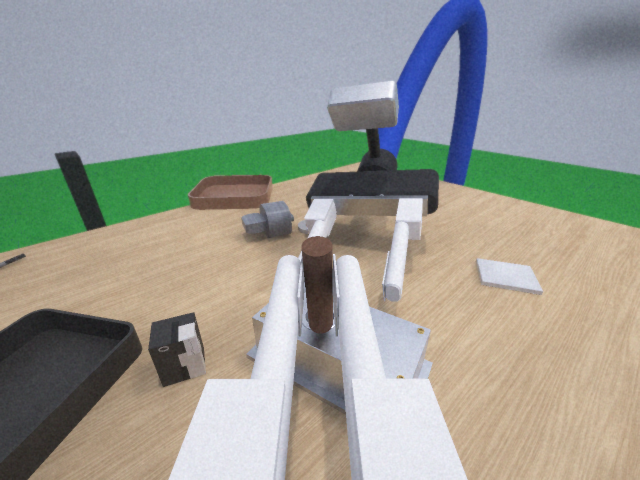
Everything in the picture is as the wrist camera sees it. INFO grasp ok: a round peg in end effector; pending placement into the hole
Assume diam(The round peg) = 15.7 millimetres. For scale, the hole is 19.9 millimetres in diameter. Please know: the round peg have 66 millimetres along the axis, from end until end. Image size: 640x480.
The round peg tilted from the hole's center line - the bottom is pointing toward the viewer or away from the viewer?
away

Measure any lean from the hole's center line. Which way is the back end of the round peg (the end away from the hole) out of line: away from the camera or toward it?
Toward it

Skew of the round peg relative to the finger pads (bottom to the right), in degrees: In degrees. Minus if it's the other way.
+2.1

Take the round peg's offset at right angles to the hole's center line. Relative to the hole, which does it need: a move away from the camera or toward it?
away

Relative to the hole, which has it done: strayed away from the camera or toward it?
toward

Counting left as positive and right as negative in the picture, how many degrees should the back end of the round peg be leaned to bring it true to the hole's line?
-1.7°

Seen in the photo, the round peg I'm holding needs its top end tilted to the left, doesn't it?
No
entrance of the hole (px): (319, 315)
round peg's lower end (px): (320, 322)
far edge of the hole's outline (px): (319, 306)
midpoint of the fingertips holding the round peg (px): (318, 271)
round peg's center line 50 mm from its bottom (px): (318, 268)
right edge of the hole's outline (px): (334, 315)
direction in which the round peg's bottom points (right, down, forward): [0.03, 0.77, 0.64]
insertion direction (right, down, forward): [0.00, 0.88, 0.48]
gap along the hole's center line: 4.8 mm
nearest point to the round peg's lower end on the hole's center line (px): (319, 310)
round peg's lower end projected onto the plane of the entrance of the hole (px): (320, 328)
